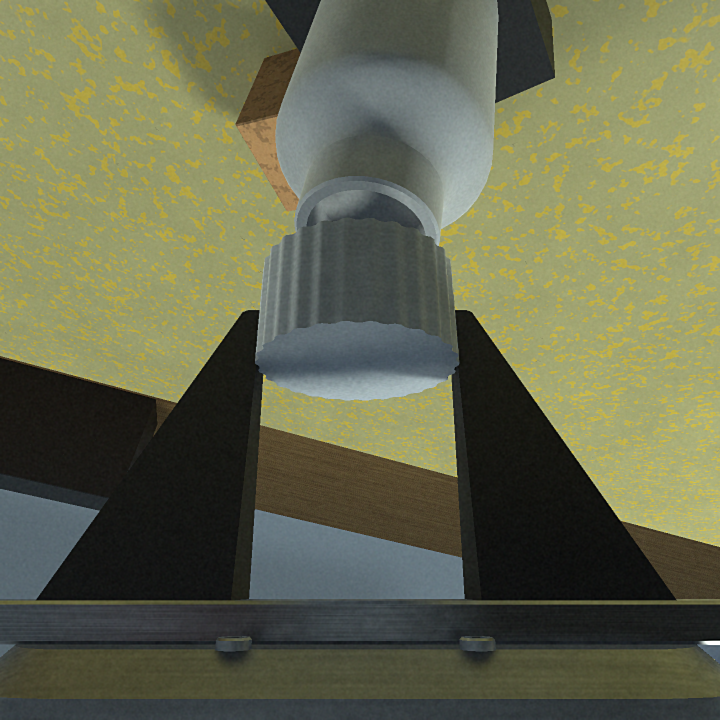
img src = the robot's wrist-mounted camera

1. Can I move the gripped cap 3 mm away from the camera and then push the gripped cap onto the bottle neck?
No. Tilt the gripped cap's rear end 10 degrees left and 6 degrees towards the camera, pivoting on its leading end. Then make that move, and push it straight on.
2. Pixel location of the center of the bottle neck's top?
[365, 237]
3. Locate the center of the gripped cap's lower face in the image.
[357, 277]
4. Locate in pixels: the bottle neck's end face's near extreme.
[376, 183]
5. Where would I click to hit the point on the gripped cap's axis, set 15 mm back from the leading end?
[357, 340]
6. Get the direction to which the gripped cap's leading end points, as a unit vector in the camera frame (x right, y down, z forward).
[0.00, -0.91, 0.41]
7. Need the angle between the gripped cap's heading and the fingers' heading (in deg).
0
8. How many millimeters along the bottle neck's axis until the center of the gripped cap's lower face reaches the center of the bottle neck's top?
15 mm
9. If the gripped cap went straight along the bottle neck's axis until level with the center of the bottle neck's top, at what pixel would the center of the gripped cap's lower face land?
[367, 227]
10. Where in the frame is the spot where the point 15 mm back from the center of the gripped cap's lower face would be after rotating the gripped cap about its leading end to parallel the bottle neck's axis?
[345, 335]
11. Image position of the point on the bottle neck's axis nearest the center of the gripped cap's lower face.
[355, 286]
